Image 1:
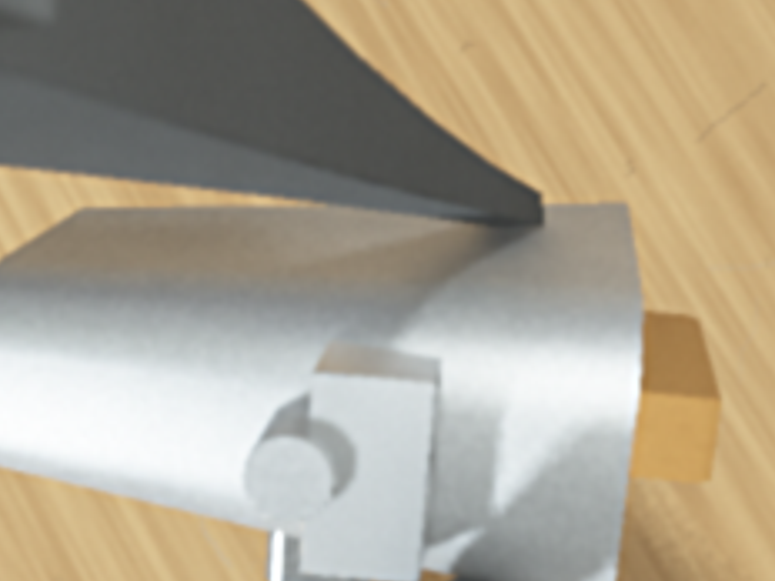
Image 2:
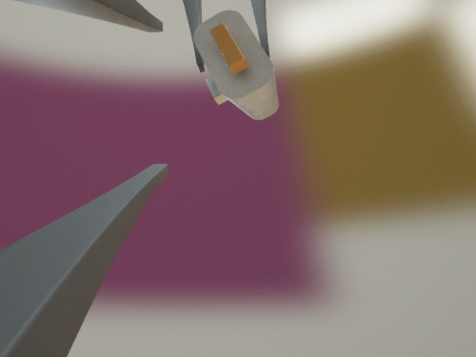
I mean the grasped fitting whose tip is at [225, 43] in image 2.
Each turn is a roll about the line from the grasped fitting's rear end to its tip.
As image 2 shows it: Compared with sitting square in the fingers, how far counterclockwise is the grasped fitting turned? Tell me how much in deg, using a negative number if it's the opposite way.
17
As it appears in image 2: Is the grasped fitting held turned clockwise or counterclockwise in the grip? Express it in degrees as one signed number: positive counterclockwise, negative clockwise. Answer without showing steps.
17
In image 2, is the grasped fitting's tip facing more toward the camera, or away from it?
toward
